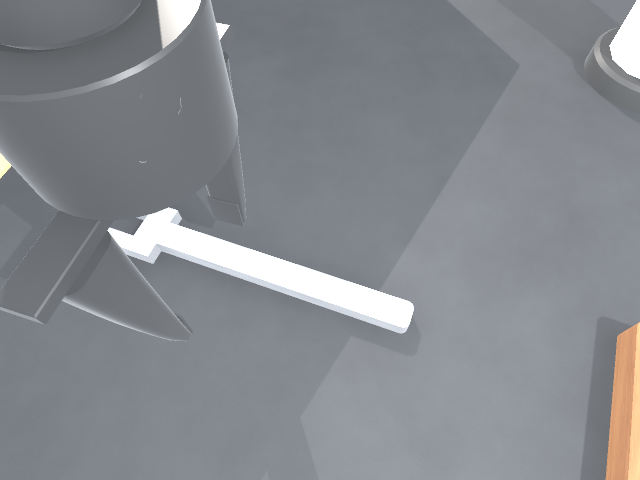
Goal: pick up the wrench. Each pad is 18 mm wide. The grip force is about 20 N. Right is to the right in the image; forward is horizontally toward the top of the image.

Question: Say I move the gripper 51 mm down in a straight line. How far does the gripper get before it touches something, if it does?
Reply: About 34 mm
